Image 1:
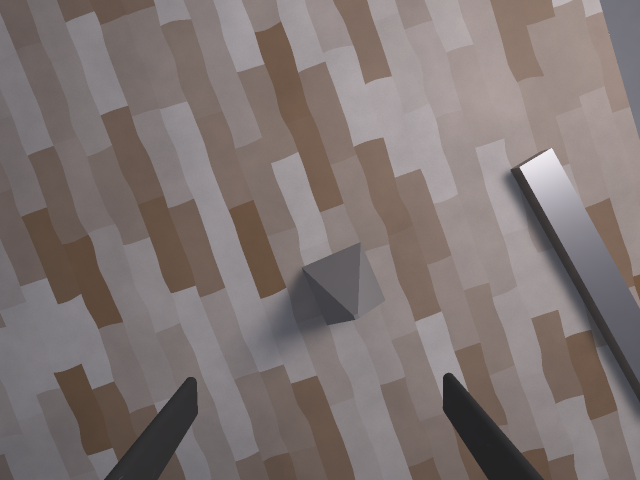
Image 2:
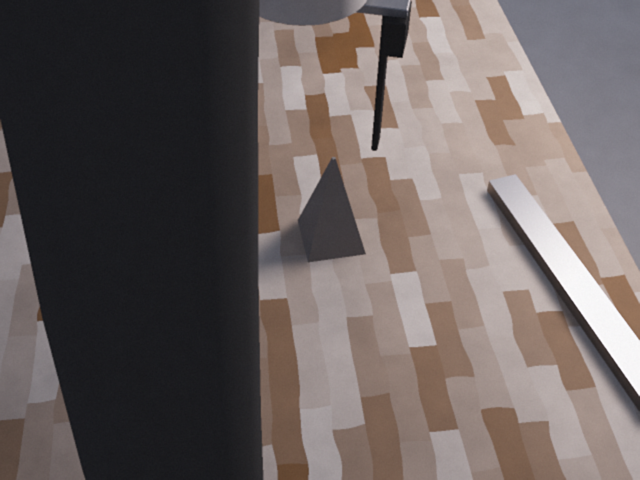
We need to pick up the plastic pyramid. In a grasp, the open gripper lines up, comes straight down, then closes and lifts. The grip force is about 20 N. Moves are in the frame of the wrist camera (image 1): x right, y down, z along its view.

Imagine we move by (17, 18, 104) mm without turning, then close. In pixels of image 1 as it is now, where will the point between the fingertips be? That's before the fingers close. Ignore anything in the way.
(344, 354)

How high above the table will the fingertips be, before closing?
25 mm

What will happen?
The fingers miss it, and close on air.

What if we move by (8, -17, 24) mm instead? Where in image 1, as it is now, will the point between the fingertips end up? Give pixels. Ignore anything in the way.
(338, 336)
